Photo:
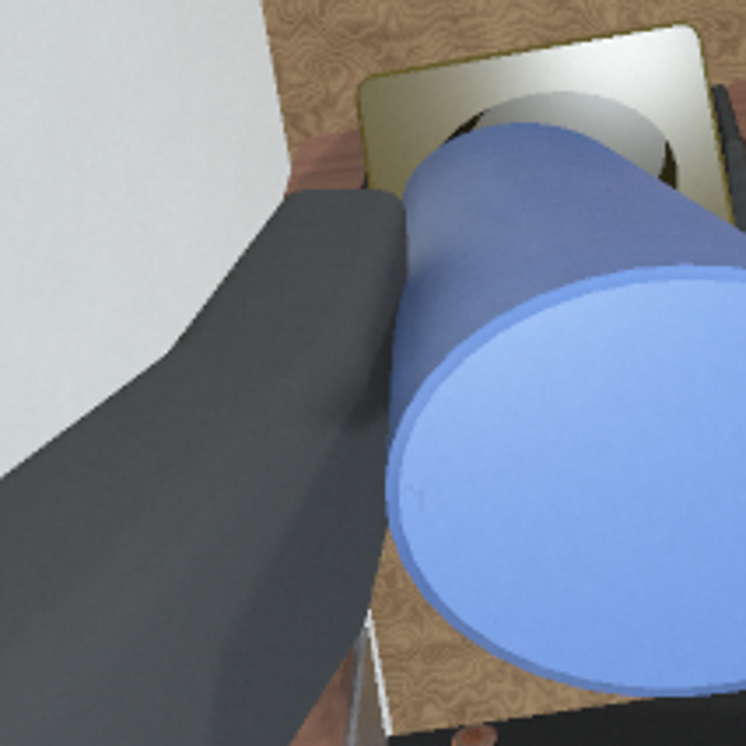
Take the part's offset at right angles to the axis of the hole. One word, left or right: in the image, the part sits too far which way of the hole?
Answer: left
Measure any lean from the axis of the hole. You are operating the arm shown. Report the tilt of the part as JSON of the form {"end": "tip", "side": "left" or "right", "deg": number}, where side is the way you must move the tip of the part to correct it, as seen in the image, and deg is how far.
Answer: {"end": "tip", "side": "right", "deg": 6}
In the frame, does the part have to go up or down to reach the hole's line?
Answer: It has to go up in the frame.
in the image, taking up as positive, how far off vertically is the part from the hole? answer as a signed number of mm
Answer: -1 mm
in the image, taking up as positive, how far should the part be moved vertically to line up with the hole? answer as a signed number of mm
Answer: +1 mm
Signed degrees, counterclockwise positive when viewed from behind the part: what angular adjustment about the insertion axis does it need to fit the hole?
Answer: +10
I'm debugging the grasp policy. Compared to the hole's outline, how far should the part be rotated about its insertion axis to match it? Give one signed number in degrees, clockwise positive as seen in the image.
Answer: -10°
